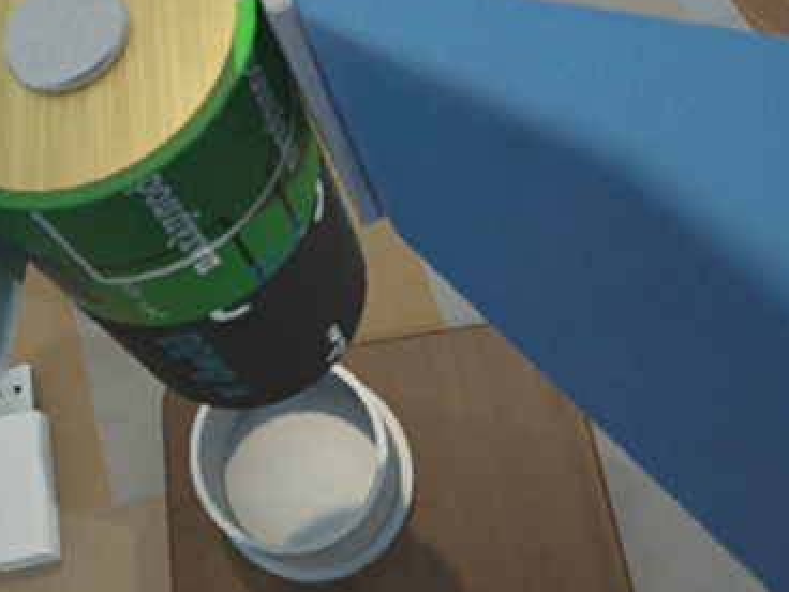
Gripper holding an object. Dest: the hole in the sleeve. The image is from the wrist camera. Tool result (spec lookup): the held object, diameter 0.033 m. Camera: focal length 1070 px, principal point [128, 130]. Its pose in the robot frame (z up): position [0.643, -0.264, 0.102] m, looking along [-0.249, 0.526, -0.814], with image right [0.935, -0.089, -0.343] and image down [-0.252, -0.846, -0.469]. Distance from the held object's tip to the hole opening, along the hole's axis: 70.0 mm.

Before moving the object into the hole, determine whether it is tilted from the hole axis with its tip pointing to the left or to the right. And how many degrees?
left, 1°
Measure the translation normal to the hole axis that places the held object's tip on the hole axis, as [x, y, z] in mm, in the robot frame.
[-10.8, -3.5, 0.0]
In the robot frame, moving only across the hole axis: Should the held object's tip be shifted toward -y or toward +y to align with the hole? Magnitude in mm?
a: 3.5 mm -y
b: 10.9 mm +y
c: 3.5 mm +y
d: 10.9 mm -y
a
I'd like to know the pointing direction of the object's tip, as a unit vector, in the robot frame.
[-0.01, 0.00, -1.00]
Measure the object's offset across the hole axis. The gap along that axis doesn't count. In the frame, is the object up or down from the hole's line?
It's up from the line in the frame.
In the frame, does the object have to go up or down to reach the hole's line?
It has to go down in the frame.
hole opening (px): [285, 448]
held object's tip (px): [242, 286]
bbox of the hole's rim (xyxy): [197, 358, 378, 545]
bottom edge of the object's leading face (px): [248, 410]
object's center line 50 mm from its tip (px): [111, 99]
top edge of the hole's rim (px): [278, 359]
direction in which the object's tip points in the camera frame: [0.33, 0.47, 0.82]
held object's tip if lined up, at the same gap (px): [168, 328]
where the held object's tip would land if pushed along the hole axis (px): [338, 418]
